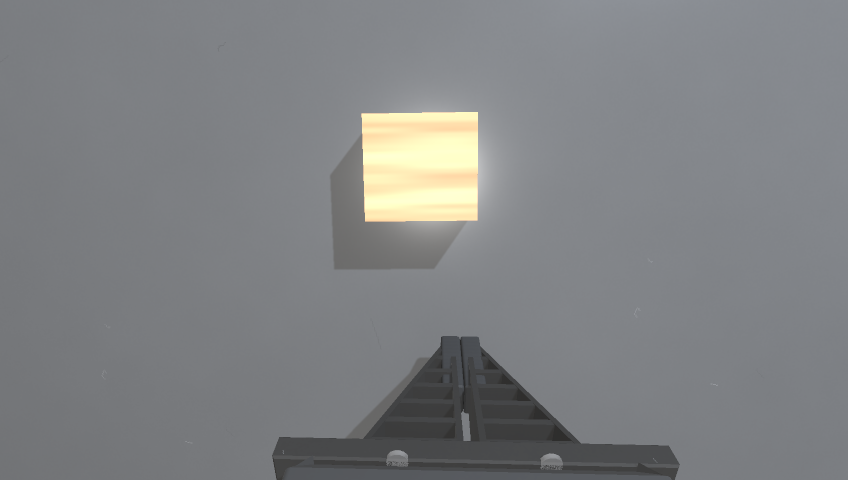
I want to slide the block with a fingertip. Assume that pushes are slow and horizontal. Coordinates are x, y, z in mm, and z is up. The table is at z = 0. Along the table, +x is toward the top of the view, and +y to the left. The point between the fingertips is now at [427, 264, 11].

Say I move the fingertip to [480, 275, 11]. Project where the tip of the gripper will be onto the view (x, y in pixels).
[426, 192]

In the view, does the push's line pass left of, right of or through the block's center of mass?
Through it

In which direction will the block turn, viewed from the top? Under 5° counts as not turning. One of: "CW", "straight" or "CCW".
straight
